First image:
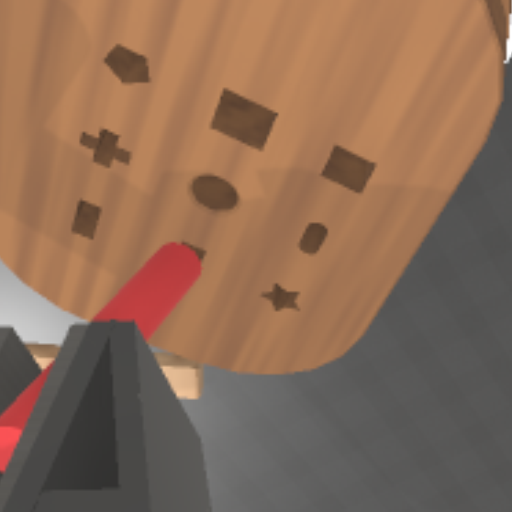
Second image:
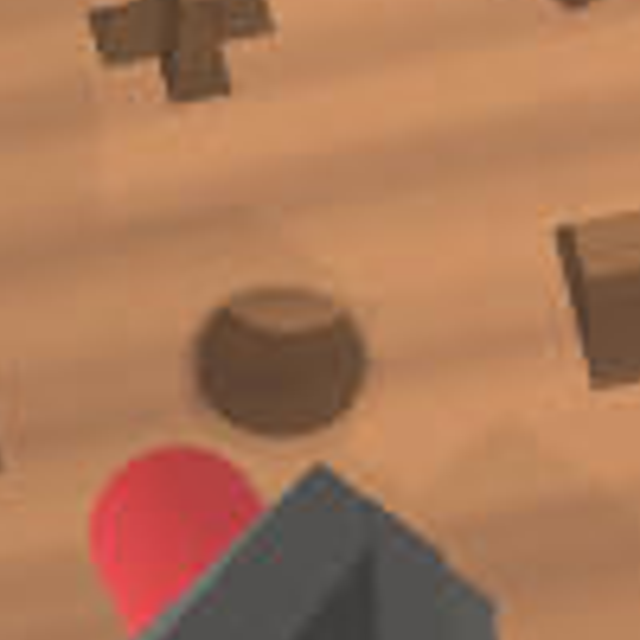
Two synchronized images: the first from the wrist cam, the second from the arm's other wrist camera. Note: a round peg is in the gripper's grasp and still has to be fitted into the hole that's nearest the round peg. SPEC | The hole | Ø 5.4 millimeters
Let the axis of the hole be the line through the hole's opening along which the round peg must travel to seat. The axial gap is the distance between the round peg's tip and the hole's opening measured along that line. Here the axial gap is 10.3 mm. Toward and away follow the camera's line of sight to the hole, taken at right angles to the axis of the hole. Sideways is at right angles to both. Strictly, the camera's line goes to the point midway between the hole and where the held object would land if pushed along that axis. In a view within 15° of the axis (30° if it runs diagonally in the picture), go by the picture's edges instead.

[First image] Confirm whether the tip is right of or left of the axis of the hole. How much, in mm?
1.0 mm left
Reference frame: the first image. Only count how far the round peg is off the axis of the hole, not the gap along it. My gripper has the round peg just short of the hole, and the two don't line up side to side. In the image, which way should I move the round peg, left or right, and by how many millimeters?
Right, 1.0 mm
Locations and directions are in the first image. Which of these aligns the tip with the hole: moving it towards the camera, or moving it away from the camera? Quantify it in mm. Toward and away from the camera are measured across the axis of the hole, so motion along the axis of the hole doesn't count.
2.6 mm towards
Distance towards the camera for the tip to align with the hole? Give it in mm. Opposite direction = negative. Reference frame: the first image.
2.6
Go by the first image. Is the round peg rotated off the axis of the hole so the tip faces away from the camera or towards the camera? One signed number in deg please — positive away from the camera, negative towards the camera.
16
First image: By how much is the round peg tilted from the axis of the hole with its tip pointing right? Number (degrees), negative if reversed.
10
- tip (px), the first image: (178, 263)
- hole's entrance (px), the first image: (214, 195)
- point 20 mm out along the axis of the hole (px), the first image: (171, 312)
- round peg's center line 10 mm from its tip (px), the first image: (146, 300)
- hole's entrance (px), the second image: (280, 371)
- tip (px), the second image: (176, 530)
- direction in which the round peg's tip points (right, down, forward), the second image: [-0.26, -0.21, 0.94]
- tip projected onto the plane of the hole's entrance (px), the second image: (192, 362)
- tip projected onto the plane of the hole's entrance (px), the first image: (200, 206)
